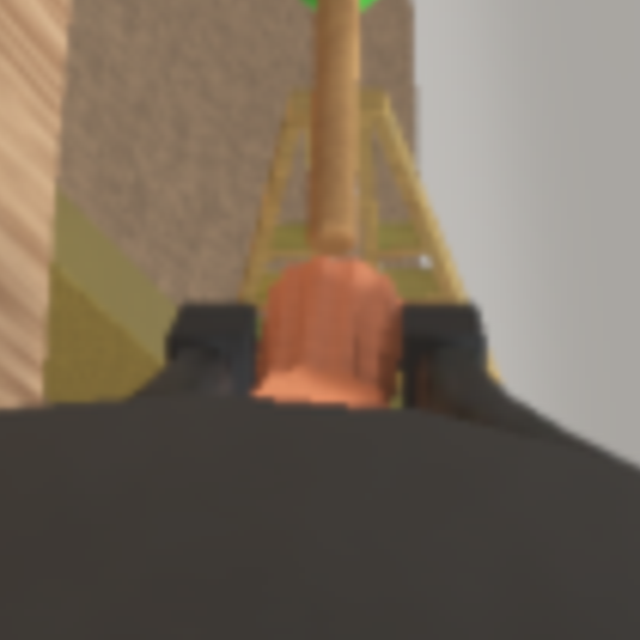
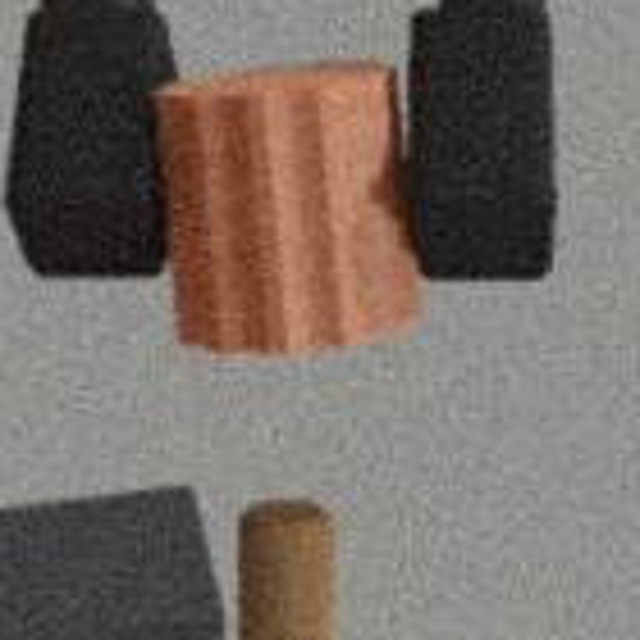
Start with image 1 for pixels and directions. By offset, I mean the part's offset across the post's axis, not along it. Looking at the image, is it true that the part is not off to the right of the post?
No
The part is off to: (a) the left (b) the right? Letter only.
b
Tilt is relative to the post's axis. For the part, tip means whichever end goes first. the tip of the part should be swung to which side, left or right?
left
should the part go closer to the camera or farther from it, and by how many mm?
farther from the camera, 2.3 mm
